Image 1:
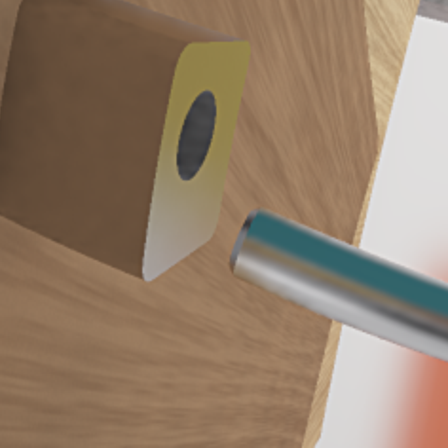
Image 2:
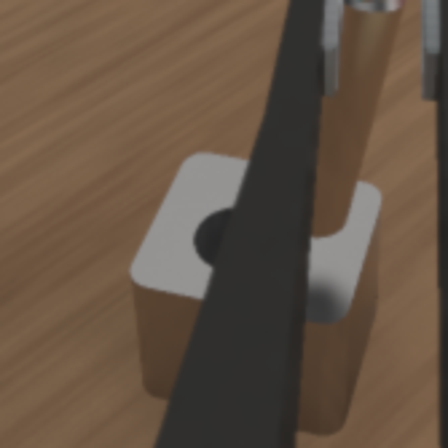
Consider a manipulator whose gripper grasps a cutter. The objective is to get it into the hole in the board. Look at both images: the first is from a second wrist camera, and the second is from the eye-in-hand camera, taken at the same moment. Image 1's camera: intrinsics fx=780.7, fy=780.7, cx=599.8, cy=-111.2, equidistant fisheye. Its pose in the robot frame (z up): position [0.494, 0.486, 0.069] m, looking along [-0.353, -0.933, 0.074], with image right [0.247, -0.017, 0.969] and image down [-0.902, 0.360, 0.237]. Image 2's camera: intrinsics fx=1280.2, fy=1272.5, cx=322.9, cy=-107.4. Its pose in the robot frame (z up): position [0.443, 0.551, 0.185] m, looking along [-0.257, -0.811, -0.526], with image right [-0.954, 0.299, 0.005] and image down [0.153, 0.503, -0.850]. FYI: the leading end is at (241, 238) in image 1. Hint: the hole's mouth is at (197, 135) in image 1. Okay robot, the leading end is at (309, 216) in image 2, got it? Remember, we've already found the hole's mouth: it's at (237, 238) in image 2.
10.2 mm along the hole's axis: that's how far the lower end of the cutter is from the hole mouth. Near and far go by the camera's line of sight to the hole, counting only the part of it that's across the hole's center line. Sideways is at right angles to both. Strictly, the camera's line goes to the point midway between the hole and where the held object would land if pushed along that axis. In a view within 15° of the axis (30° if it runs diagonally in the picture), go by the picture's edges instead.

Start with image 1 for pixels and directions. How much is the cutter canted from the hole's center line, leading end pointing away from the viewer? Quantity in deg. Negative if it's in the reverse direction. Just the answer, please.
-8

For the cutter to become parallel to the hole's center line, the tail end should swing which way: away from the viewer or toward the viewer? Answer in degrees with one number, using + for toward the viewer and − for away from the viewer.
8

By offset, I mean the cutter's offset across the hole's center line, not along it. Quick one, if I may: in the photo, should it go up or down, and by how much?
Up, 13 mm

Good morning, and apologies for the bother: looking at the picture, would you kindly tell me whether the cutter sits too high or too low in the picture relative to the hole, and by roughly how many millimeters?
Too low, by 13 mm

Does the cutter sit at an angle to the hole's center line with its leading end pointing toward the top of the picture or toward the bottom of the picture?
up

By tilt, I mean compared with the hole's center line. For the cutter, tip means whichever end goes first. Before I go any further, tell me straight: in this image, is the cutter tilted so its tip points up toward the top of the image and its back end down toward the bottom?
Yes

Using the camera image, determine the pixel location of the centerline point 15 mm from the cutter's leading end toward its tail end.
(335, 279)

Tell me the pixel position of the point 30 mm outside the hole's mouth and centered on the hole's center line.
(388, 193)

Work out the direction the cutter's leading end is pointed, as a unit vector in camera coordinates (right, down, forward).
[-0.91, -0.41, -0.13]

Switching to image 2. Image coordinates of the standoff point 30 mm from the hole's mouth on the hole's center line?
(231, 98)

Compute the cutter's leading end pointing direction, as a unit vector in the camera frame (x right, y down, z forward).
[-0.19, 0.86, 0.48]

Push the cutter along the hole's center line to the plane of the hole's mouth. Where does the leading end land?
(309, 261)

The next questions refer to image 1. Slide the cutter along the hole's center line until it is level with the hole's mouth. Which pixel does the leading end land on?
(179, 216)
